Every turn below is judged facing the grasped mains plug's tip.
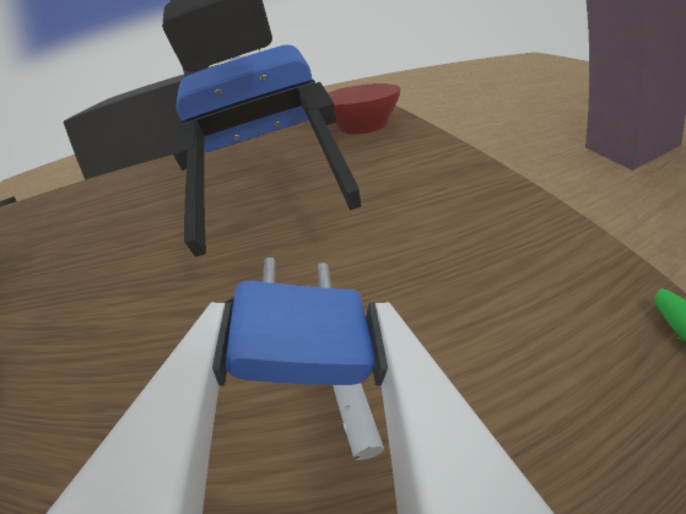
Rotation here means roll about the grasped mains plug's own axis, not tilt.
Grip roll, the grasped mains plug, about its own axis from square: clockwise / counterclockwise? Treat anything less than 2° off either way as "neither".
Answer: Counterclockwise
